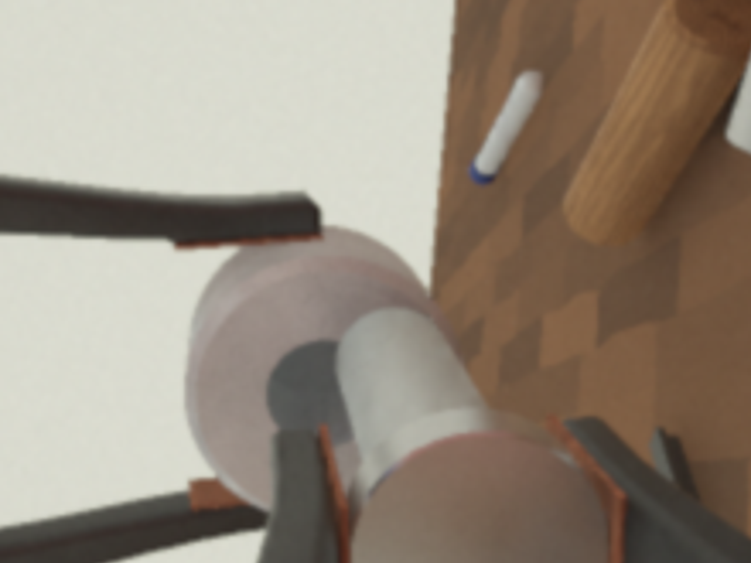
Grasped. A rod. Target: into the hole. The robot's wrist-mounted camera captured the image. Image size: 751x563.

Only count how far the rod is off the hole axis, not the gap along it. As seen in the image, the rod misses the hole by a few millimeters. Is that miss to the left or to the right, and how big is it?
To the right, 14.7 mm
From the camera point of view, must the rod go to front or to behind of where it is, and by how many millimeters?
To behind, 4.0 mm
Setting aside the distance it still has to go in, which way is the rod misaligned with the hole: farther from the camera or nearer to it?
Nearer
